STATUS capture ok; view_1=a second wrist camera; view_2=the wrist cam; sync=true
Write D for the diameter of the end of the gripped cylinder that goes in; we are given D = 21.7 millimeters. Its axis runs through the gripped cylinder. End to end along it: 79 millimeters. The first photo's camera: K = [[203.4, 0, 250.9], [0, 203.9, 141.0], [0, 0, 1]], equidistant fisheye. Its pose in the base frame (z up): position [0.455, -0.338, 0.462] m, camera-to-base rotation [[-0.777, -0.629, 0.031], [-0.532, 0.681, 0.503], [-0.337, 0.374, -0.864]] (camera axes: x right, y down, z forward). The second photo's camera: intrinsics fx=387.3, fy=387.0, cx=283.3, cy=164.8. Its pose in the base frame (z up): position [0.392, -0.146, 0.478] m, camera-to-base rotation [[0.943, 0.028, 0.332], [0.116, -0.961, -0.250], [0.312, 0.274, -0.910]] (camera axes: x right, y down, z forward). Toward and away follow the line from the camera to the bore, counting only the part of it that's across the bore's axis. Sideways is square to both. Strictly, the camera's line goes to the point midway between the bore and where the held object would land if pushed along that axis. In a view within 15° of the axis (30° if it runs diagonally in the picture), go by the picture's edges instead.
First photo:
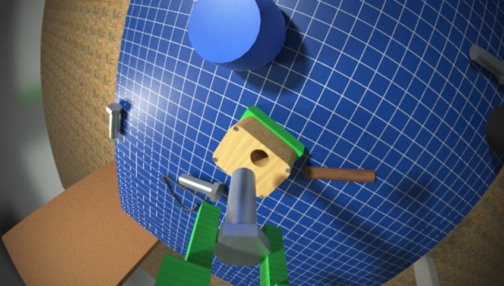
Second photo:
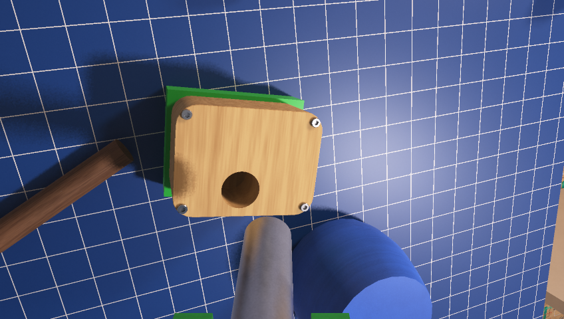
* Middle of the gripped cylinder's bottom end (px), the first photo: (243, 177)
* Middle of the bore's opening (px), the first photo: (259, 158)
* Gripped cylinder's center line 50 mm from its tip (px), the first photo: (241, 218)
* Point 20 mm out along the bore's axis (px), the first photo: (253, 167)
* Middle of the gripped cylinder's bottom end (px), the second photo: (267, 236)
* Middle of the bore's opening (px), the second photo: (240, 190)
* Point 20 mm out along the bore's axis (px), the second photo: (248, 202)
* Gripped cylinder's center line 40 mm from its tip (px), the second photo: (263, 300)
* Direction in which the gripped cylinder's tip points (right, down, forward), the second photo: [0.00, -0.42, 0.91]
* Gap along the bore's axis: 49.7 mm
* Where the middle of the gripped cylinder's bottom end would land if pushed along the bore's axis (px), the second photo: (244, 198)
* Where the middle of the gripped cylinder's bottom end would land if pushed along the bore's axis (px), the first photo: (260, 153)
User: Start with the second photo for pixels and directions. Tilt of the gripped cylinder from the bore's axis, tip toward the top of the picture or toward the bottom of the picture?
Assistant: Up
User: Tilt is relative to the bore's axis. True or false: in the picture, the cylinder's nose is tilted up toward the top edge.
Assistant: True
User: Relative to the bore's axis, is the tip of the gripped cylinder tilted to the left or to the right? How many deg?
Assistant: Right, 18°
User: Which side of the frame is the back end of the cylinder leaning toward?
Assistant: Left
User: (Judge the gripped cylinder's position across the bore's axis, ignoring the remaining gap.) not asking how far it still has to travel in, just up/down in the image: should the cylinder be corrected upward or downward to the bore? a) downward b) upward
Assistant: b
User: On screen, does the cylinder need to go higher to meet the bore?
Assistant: Yes
